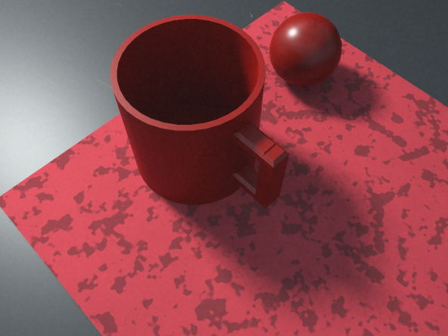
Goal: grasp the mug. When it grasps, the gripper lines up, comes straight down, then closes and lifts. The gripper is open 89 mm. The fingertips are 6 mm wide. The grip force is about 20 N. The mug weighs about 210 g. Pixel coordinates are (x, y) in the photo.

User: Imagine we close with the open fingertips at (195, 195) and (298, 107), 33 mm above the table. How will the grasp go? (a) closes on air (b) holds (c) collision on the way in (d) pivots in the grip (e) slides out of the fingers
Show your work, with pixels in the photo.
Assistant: Way in: clear.
The fingers overlap it by 47 mm from their tips.
Width at the pads: 11 mm
Once gripped, the pads press on it head-on.
Weight: about 210 g
Center of mass: (199, 127), 32 mm horizontally from the middle of where it's gripped
The pads can hold that.
Answer: b
